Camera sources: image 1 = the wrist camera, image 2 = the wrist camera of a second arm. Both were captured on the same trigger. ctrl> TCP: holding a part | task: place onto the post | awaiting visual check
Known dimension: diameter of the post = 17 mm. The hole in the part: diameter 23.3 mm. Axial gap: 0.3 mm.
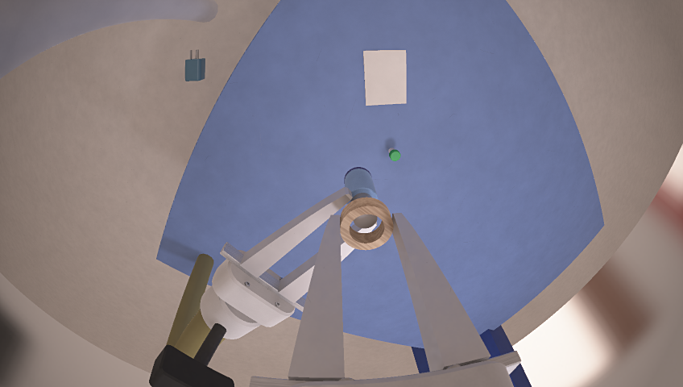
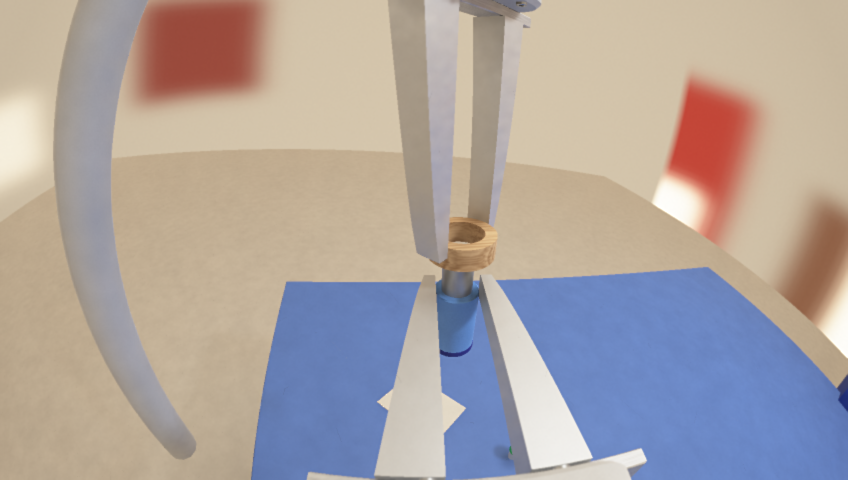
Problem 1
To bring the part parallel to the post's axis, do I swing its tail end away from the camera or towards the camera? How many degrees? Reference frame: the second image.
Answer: 0°
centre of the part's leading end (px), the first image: (365, 219)
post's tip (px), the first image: (365, 218)
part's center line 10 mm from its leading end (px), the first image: (366, 227)
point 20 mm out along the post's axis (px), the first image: (368, 235)
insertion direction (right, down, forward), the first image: [-0.02, -0.45, 0.89]
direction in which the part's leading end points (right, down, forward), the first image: [-0.02, -0.46, 0.89]
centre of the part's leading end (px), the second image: (460, 252)
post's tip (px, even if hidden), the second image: (459, 252)
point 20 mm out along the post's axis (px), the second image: (461, 216)
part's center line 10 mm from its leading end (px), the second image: (461, 235)
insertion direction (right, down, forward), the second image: [-0.01, 0.88, 0.48]
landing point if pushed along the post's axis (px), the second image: (460, 253)
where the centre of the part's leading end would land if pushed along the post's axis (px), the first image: (365, 219)
